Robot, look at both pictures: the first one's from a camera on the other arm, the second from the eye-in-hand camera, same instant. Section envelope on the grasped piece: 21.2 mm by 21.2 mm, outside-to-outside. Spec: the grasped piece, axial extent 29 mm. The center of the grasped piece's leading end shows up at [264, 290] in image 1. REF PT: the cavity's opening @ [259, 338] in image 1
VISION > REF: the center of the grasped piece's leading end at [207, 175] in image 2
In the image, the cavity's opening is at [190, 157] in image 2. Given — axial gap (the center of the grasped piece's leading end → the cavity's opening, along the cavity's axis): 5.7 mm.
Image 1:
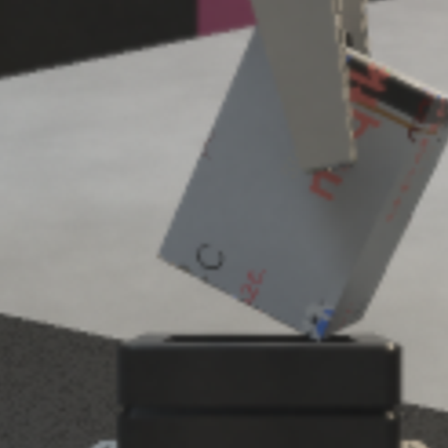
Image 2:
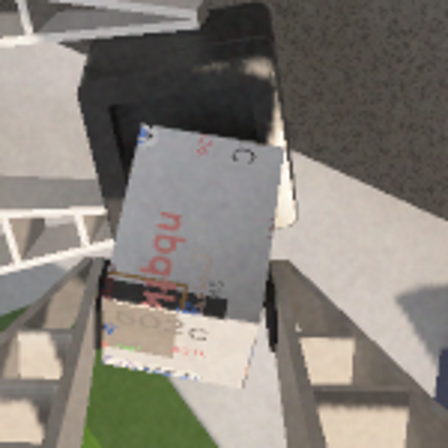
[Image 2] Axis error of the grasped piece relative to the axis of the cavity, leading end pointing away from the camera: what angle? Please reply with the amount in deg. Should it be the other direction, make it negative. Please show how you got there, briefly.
If it were straight, the grasped piece would be seen about 29° from end-on
It's seen about 56° from end-on
Its back end leans 56 - 29 = 27° further from the camera, so its leading end points nearer to the camera
=> -27

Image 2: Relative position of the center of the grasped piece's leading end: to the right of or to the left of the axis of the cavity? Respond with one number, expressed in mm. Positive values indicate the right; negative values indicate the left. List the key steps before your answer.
Leading end at [207, 175], cavity at [190, 157]
Gap along the axis ≈ 5.7 mm
Pushed straight in, it lands at [208, 158]
Its miss has a component of 18.3 px to the right
Scale that way ≈ 6.3 px/mm
Offset = 18.3 / 6.3 = 2.9 mm
=> 2.9

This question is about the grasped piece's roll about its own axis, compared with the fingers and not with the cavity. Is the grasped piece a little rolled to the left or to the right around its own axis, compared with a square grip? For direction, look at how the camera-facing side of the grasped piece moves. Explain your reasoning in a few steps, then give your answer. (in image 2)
Across its leading end, its midline runs from [140, 163] to [275, 186]
Square in the fingers, that would run from [140, 166] to [276, 184]
So it's rolled about 3° to the right
=> right

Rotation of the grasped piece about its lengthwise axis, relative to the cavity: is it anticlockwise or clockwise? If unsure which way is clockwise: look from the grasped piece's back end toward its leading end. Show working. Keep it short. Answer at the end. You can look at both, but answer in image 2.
Across its leading end, its midline runs from [140, 163] to [275, 186]
Matched to the cavity, that would run from [142, 175] to [275, 175]
So it's rolled about 16° clockwise
=> clockwise

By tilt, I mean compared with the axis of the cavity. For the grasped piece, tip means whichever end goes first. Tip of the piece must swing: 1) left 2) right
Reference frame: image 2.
1

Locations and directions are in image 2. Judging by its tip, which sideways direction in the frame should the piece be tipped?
Left
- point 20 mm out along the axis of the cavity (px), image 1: [259, 167]
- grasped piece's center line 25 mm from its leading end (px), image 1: [352, 96]
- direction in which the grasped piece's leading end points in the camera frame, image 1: [-0.41, 0.87, 0.27]
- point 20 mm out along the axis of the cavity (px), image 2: [186, 223]
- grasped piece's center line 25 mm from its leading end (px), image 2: [181, 318]
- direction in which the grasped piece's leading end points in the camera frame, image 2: [0.18, -0.83, 0.53]
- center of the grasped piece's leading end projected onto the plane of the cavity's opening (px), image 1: [264, 337]
